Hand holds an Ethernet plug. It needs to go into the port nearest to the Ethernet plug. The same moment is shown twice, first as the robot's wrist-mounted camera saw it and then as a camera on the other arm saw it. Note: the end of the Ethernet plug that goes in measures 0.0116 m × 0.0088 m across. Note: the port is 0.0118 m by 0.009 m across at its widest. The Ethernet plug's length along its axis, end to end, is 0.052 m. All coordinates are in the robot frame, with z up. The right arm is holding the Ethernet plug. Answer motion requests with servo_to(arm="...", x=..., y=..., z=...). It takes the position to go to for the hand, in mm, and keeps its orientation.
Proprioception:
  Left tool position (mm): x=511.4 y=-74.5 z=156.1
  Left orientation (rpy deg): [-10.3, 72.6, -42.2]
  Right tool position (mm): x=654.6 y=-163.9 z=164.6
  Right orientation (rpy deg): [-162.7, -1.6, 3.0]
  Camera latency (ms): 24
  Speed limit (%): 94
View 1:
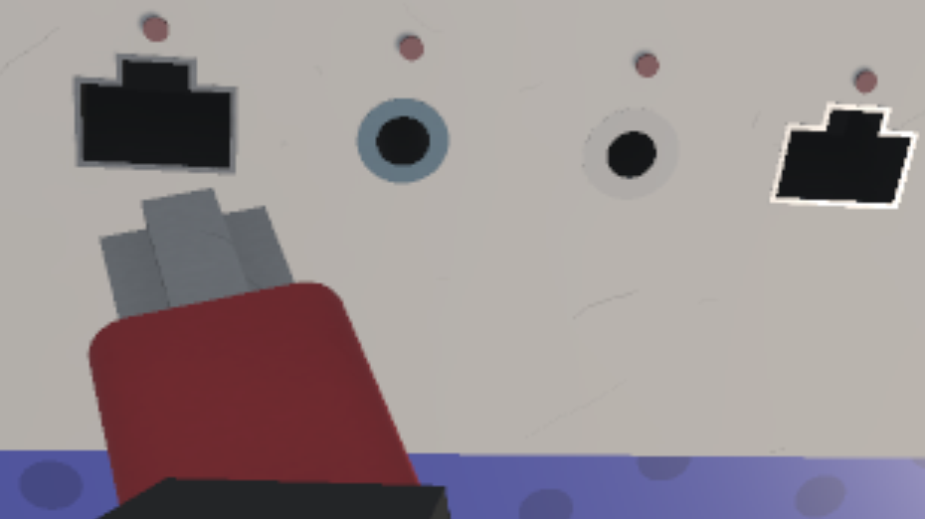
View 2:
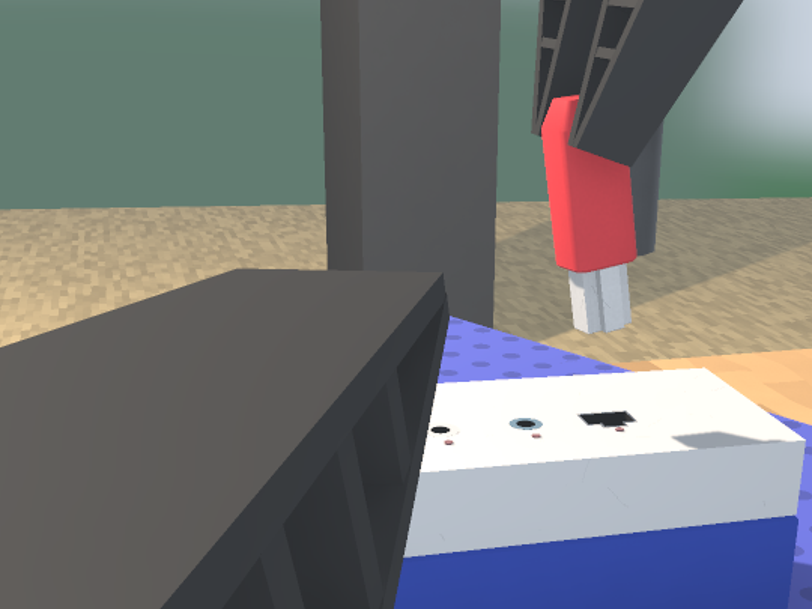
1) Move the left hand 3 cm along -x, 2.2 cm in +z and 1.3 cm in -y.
servo_to(arm="left", x=481.4, y=-87.5, z=178.1)
